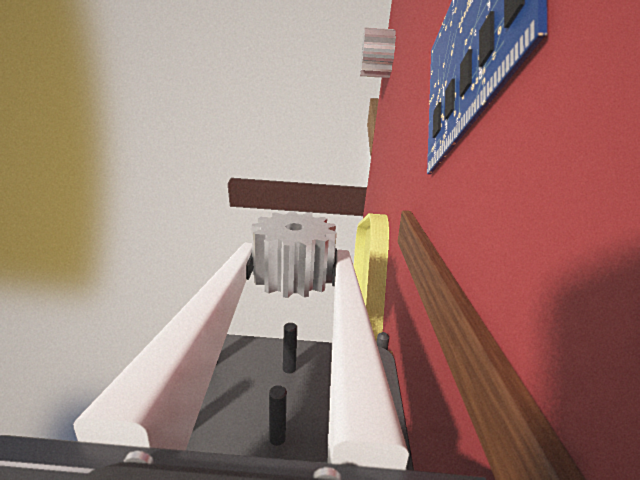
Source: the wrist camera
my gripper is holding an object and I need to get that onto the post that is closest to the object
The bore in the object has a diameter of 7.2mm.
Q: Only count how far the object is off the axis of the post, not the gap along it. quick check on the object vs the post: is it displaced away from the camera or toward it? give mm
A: away from the camera, 2.6 mm
